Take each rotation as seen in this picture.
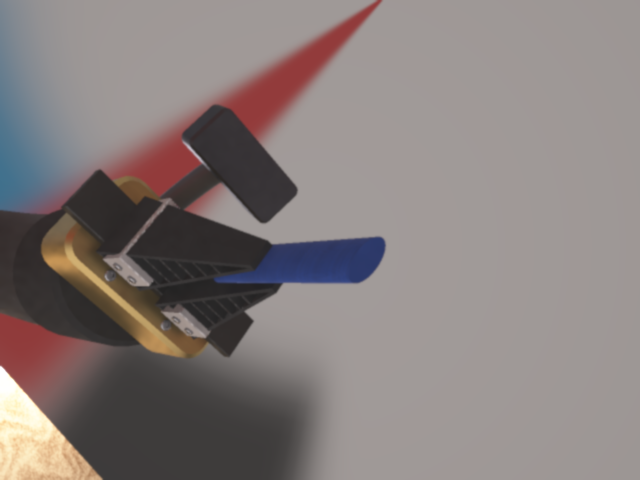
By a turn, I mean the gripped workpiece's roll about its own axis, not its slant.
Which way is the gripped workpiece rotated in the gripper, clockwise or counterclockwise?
Clockwise
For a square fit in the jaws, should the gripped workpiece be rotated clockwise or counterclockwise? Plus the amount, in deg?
Counterclockwise, 9.3°
